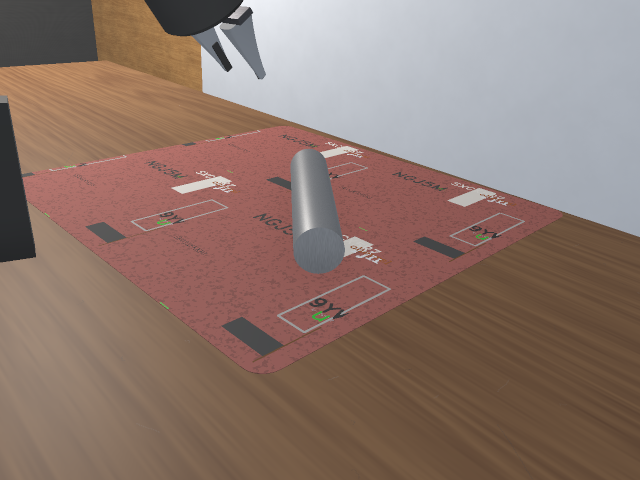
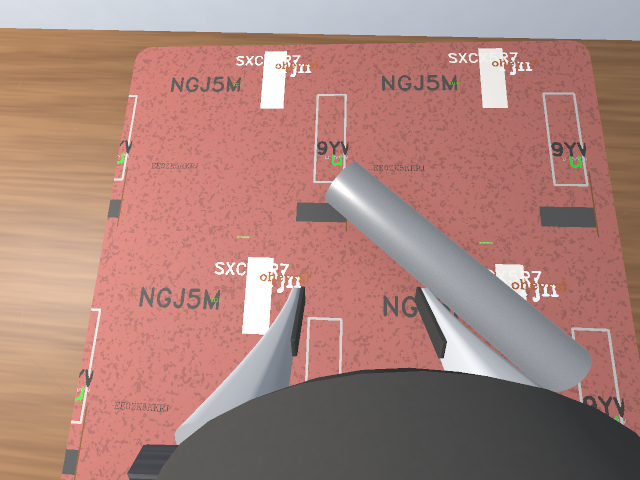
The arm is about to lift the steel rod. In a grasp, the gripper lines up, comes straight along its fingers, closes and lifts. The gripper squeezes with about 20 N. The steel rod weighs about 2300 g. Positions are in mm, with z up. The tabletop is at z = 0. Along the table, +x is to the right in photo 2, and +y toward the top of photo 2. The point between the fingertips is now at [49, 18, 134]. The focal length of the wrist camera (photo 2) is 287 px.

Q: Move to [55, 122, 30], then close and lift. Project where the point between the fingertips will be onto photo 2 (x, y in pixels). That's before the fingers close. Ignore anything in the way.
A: [353, 166]

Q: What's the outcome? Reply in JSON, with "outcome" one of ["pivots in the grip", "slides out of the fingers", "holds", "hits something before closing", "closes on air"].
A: {"outcome": "slides out of the fingers"}
